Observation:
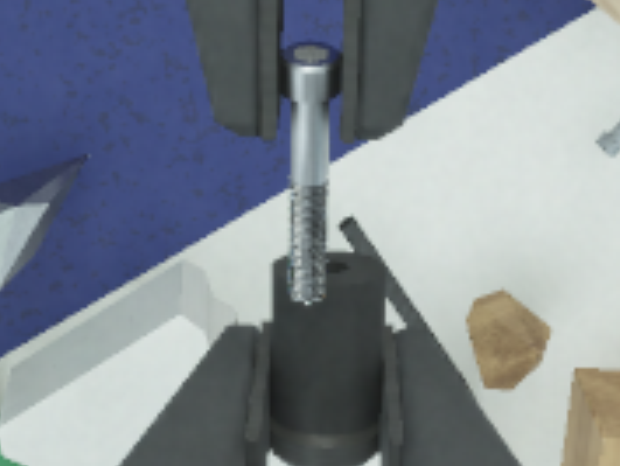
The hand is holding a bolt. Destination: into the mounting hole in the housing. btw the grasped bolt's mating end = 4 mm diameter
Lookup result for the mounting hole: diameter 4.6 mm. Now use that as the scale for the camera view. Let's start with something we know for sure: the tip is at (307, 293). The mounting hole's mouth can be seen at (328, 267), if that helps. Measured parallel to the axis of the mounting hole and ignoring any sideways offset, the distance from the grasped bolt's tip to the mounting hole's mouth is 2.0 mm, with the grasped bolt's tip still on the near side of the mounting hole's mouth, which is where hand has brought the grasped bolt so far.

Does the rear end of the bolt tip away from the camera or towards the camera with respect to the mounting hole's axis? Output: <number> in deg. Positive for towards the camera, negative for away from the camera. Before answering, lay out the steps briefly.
If it were straight, the bolt would be seen about 71° from end-on
It's seen about 54° from end-on
Its rear end leans 71 - 54 = 17° towards the camera, so its tip points away from the camera
=> 17

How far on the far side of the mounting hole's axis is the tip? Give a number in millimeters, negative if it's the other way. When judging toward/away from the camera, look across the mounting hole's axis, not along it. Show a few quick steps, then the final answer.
Tip at (307, 293), mounting hole at (328, 267)
Gap along the axis ≈ 2.0 mm
Pushed straight in, it lands at (307, 311)
Its miss has a component of 44.5 px towards the camera
Scale that way ≈ 2.9 px/mm
Offset = 44.5 / 2.9 = 15.3 mm
=> -15.3
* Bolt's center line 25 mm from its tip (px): (310, 85)
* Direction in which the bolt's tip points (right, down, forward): [-0.02, 0.84, 0.54]
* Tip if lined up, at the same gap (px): (329, 250)
